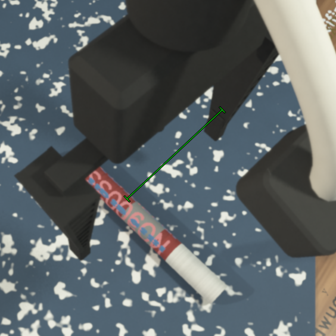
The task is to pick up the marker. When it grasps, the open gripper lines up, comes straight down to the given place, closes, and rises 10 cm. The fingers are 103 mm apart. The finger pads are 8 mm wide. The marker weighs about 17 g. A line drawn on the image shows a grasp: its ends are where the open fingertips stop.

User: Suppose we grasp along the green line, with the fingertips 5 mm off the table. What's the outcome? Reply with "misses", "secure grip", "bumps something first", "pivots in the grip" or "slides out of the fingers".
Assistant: bumps something first
